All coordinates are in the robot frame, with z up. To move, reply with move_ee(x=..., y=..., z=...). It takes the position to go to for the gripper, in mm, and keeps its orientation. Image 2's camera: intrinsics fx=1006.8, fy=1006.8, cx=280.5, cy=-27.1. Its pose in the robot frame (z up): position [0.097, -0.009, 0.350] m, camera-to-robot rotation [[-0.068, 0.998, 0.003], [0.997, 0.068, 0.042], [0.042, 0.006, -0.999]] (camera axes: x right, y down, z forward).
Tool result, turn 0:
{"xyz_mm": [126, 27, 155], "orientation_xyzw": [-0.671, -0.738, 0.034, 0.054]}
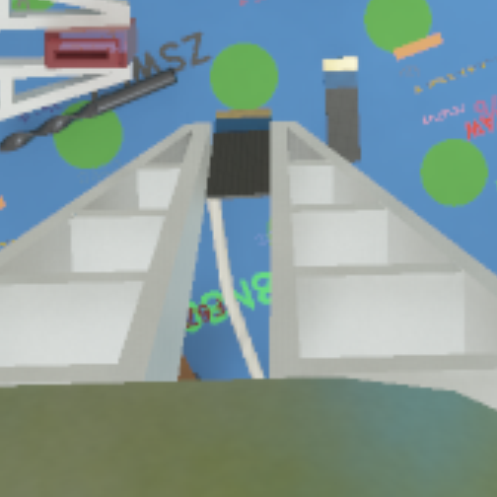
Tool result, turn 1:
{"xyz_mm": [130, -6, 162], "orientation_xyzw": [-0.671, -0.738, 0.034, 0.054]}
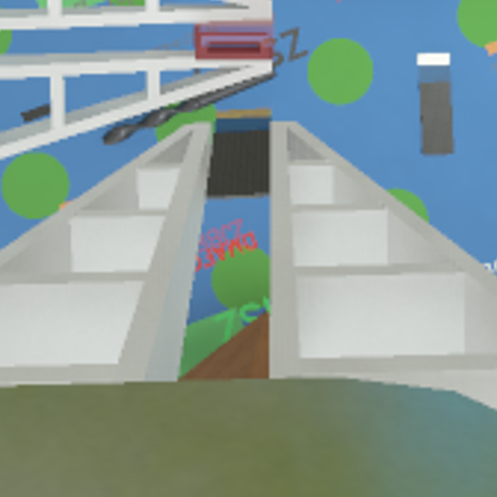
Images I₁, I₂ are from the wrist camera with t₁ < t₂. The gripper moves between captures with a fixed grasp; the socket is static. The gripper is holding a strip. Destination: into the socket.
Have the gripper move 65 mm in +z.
move_ee(x=130, y=-6, z=227)

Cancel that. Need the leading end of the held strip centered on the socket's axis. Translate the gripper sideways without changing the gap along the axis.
move_ee(x=123, y=-10, z=163)
